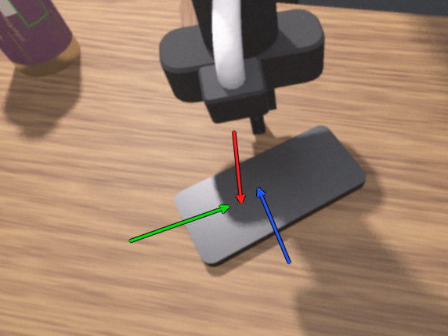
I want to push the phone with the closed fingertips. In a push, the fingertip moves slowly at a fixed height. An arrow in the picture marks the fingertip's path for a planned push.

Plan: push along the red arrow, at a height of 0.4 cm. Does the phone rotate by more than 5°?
Yes.
